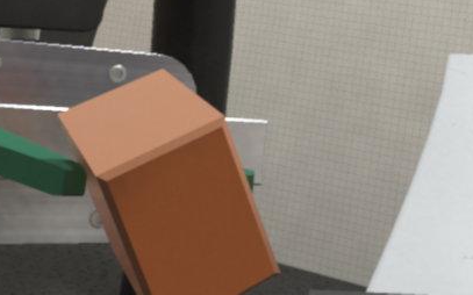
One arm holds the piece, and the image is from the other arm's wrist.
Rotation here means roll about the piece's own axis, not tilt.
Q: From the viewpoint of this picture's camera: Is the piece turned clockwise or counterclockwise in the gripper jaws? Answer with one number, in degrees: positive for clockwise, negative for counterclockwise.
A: -29.4

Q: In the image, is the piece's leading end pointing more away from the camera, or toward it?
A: Toward
